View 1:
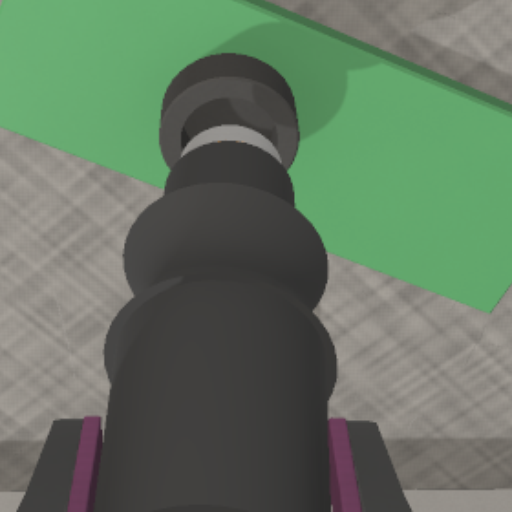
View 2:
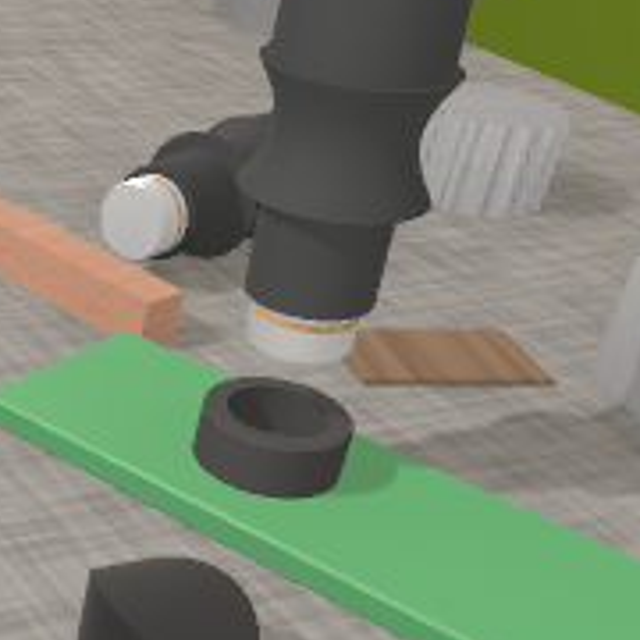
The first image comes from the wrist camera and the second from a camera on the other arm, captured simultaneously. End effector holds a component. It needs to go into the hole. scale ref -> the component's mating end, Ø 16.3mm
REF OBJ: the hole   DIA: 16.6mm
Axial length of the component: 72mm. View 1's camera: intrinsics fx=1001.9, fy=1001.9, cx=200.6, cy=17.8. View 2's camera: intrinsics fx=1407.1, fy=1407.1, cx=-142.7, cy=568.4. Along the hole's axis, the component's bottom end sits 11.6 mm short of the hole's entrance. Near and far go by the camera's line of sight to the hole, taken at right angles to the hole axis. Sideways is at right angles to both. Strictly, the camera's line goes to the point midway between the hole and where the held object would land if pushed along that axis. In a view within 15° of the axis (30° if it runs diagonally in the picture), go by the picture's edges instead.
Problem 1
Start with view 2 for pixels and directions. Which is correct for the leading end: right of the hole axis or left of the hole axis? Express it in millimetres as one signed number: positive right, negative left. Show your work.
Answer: Leading end at x=298, y=341, hole at x=278, y=411
Gap along the axis ≈ 11.6 mm
Pushed straight in, it lands at x=280, y=405
Its miss has a component of 0.4 px right
Scale that way ≈ 6.4 px/mm
Offset = 0.4 / 6.4 = 0.1 mm
Answer: 0.1

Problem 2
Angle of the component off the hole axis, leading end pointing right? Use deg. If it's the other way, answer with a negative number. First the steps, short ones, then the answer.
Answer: Leading end at x=298, y=341
50 mm back along its center line: x=372, y=9
If it were straight, that would be at x=389, y=10
The difference has a component of 16.2 px left
At about 7.6 px/mm, that's 16.2 / 7.6 = 2.1 mm
Its back end leans asin(2.1 / 50) = 2° that way, so its leading end points right
Answer: 2

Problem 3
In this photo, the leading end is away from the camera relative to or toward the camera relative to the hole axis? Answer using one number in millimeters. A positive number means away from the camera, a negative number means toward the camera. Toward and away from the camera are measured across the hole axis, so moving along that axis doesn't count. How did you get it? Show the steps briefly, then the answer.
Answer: View 2: leading end at x=298, y=341, hole at x=278, y=411
View 1: leading end at x=230, y=167, hole at x=229, y=140
Let g be the gap along the axis, d the offset away from view 2's camera, and s the offset to the right in view 2
s ≈ 0.1 mm
In view 2 it looks 11.3 mm out along the axis: 0.89 g + 0.46 d = 11.3
In view 1 it looks 4.3 mm out along the axis: 0.52 g - 0.85 d + 0.02 s = 4.3
Solving: g = 11.6 mm, d = 2.1 mm
Answer: 2.1

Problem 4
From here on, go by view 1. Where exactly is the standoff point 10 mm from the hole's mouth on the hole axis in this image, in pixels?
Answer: x=230, y=172

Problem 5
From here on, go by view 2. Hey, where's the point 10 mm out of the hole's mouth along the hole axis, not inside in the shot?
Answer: x=294, y=355

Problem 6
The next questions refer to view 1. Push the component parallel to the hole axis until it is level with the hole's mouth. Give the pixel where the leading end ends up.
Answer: x=229, y=129

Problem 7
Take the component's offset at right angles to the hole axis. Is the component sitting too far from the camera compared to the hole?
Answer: No

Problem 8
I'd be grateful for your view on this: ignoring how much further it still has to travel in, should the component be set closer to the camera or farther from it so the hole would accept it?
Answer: farther
